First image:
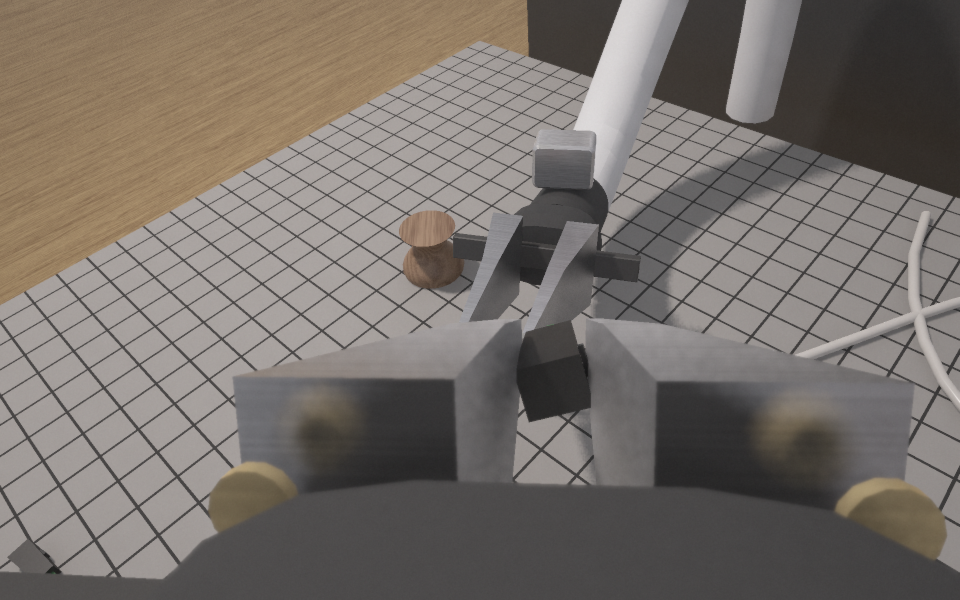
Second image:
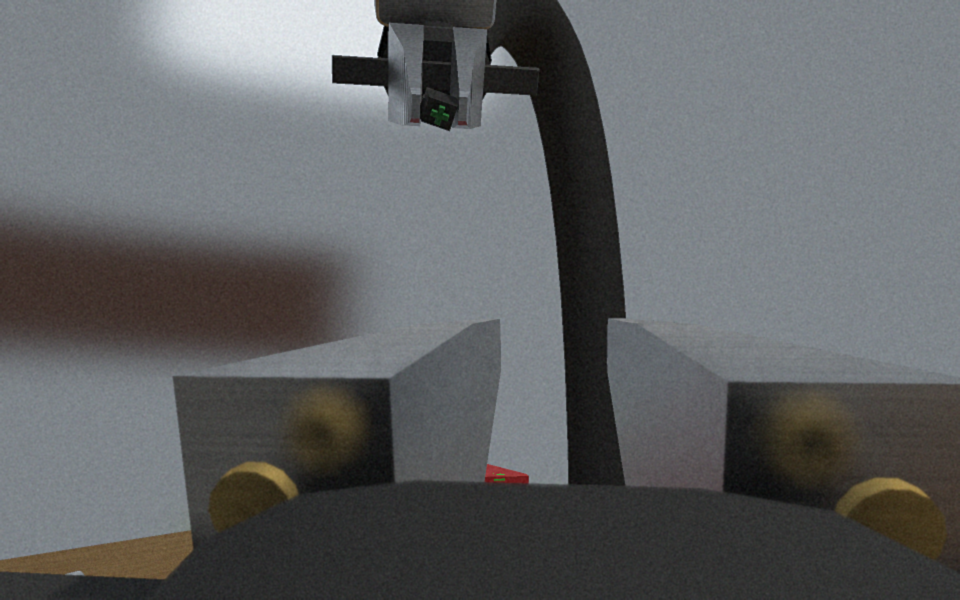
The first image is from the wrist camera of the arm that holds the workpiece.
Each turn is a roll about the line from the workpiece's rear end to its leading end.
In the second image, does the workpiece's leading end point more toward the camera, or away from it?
Toward

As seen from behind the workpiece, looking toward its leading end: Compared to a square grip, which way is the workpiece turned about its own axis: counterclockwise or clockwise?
Counterclockwise

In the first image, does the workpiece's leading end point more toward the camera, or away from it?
Away
